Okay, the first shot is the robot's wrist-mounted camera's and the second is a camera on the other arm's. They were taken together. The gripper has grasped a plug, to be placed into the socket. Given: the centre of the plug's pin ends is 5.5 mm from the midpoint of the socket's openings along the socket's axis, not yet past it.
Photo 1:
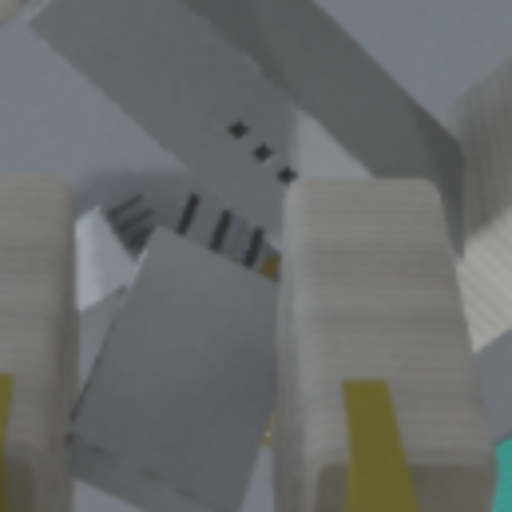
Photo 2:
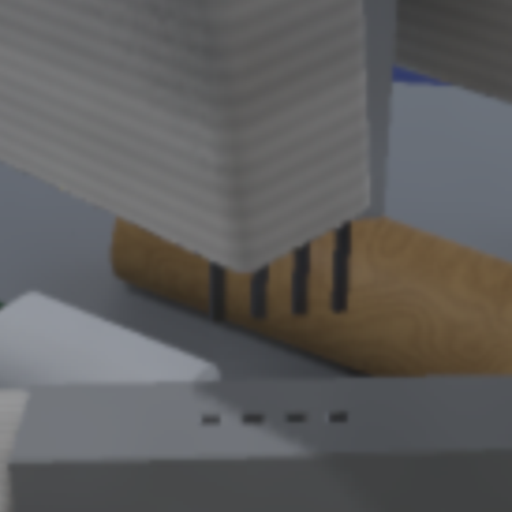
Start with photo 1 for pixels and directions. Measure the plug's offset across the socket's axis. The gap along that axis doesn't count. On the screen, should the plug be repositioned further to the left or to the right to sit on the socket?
It should be repositioned further to the right.
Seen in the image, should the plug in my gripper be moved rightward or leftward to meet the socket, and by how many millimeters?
Rightward, 2 mm
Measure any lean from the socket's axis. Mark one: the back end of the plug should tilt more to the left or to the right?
right
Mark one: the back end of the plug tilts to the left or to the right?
left
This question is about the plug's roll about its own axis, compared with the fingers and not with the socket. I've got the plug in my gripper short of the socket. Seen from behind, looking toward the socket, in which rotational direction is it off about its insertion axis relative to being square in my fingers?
Clockwise
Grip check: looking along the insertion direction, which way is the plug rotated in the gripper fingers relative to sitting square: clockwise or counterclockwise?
Clockwise
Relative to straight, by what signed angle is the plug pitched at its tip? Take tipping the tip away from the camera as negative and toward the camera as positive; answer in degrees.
+4°
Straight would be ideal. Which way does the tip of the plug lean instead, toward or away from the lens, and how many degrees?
Toward the lens, 4°
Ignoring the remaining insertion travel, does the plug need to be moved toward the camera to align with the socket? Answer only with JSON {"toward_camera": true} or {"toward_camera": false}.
{"toward_camera": true}
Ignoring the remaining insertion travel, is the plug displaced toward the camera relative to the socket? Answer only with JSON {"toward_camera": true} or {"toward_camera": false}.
{"toward_camera": false}
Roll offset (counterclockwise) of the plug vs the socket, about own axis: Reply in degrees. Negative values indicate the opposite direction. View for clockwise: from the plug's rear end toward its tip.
+21
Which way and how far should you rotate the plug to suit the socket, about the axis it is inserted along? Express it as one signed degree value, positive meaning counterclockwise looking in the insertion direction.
-21°
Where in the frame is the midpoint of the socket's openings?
(276, 165)
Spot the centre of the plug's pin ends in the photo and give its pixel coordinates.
(242, 223)
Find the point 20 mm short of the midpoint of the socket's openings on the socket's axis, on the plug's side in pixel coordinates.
(253, 340)
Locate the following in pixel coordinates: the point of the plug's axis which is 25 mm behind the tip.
(147, 479)
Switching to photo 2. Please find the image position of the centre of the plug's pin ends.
(279, 315)
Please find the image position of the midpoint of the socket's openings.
(274, 417)
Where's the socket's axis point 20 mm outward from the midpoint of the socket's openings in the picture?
(262, 79)
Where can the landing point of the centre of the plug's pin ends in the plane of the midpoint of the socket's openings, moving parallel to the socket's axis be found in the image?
(281, 399)
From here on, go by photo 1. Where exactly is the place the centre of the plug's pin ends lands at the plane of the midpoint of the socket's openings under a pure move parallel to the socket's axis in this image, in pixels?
(249, 179)
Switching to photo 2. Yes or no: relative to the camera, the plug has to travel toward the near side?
Yes
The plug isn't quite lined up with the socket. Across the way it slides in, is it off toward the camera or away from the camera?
away
